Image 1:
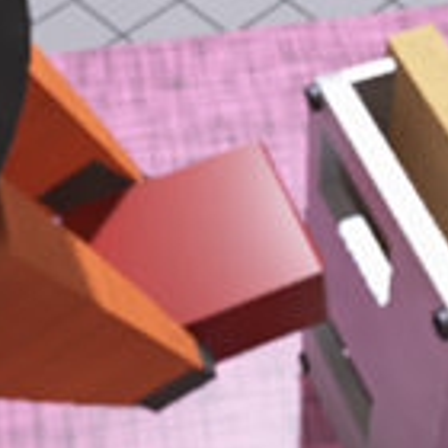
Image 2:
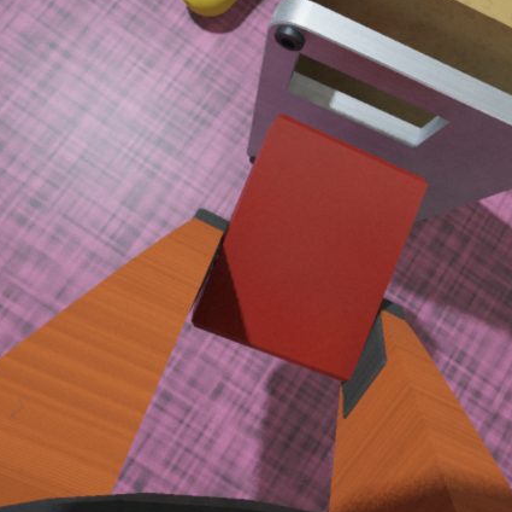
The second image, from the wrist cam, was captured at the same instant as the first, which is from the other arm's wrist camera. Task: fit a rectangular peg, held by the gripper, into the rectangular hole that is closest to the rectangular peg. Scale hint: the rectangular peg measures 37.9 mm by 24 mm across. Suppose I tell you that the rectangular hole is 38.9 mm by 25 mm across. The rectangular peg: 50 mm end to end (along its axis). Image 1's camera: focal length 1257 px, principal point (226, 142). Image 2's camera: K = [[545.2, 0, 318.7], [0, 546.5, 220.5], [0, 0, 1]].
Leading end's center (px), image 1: (296, 227)
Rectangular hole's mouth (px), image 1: (351, 215)
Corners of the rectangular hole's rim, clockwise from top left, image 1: (320, 122), (391, 246), (383, 310), (317, 188)
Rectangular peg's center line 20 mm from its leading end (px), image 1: (215, 259)
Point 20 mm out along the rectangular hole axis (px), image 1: (272, 240)
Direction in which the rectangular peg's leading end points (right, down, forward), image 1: [0.93, -0.35, 0.12]
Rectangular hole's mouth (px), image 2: (362, 105)
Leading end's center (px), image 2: (344, 152)
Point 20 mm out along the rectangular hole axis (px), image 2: (333, 176)
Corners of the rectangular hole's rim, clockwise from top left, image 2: (298, 52), (450, 121), (413, 148), (285, 90)
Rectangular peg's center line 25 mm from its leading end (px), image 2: (305, 246)
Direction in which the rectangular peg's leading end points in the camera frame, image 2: [0.38, -0.92, 0.06]
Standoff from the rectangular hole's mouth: 14.0 mm
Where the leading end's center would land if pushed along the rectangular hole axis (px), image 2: (364, 102)
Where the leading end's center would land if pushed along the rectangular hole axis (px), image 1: (352, 210)
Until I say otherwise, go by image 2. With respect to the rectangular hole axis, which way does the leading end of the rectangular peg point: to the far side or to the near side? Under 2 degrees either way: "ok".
Near side
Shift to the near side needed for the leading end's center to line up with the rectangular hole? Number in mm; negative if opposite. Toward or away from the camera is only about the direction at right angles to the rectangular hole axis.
-2.0
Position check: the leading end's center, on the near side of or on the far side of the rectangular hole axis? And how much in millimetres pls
2.0 mm to the near side
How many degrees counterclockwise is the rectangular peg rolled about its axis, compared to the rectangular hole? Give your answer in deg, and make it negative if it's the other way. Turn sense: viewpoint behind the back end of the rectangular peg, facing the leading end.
-4
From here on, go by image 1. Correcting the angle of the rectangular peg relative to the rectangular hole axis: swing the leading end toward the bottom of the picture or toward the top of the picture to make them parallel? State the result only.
Down
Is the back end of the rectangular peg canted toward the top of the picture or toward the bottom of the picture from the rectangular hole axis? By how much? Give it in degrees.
4 degrees down
